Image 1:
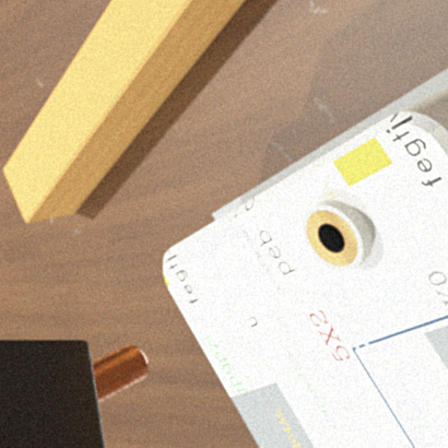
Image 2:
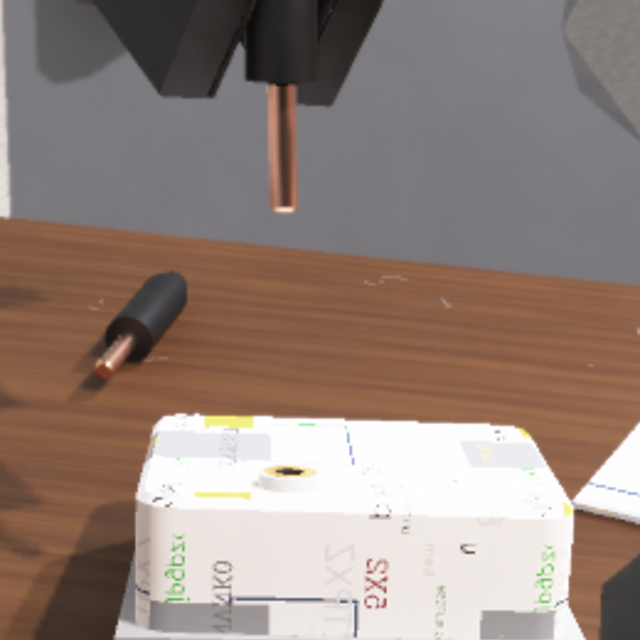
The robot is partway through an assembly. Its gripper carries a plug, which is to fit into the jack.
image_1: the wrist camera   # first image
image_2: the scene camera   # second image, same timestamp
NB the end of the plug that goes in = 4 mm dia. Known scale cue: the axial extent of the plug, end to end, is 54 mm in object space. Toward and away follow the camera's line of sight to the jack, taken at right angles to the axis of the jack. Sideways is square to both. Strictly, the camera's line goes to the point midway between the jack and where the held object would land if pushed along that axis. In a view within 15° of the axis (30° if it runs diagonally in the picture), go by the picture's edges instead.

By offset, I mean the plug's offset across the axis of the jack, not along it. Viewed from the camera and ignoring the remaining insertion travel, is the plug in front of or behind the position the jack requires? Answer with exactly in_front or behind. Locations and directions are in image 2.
behind
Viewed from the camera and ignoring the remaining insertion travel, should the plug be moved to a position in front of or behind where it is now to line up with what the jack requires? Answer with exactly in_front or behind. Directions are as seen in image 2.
in_front
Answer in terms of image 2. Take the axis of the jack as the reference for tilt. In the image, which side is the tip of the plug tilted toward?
Right
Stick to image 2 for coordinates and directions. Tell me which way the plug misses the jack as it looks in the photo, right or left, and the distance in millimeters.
Left, 2 millimeters
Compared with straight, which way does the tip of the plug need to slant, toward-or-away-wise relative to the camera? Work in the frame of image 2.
Toward the camera
